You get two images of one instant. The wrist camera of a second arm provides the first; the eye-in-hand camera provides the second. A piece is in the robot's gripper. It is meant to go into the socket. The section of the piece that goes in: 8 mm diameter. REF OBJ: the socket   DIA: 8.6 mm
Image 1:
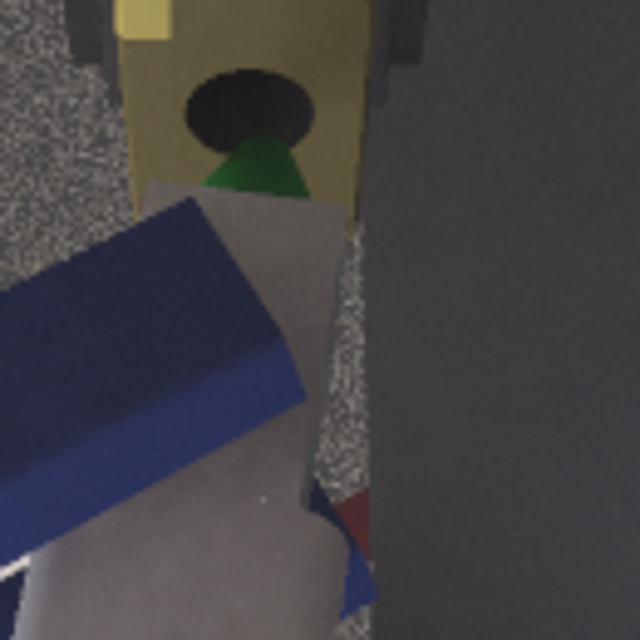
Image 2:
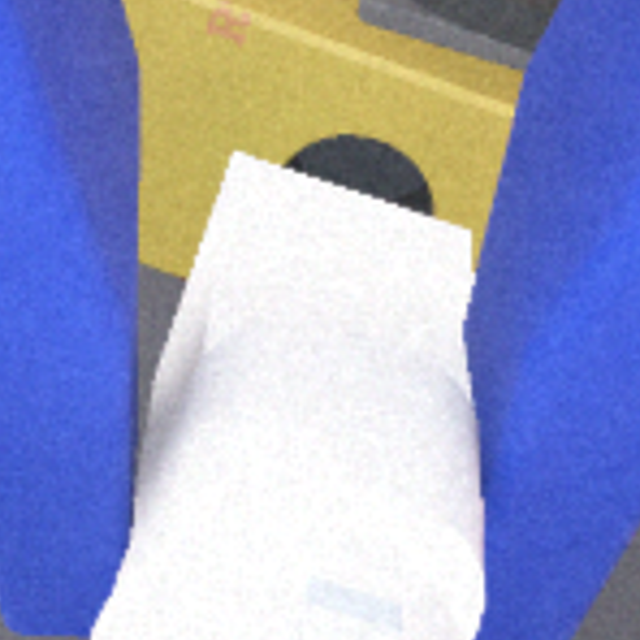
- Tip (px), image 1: [265, 156]
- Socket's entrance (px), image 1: [249, 115]
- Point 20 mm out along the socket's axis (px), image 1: [249, 385]
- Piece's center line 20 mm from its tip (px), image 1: [218, 414]
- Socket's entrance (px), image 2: [352, 209]
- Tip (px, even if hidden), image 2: [315, 237]
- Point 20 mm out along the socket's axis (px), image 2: [301, 434]
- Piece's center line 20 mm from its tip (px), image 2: [299, 421]
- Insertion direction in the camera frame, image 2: [0.17, -0.70, 0.70]
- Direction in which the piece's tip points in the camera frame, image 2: [0.08, -0.61, 0.79]
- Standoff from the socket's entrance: 0.0021 m
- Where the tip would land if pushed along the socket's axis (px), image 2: [320, 216]
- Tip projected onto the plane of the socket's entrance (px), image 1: [265, 129]

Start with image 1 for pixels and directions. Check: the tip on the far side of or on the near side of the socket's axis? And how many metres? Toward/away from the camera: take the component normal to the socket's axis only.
Far side, 0.0014 m

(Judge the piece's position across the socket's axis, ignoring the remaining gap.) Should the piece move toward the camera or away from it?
toward

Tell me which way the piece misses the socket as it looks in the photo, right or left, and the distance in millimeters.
Right, 1.0 millimeters

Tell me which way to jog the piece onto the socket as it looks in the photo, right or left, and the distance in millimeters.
Left, 1.0 millimeters

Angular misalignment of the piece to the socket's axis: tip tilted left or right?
Right

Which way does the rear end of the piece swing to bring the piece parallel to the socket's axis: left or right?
Right

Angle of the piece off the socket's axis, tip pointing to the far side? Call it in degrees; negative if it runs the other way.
+3

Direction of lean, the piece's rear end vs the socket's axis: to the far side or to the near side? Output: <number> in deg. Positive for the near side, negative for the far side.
+3

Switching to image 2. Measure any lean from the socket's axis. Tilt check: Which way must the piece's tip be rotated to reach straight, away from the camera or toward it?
The tip must be rotated 8° toward the camera.

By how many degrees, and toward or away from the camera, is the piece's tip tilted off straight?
8 degrees, away from the camera.
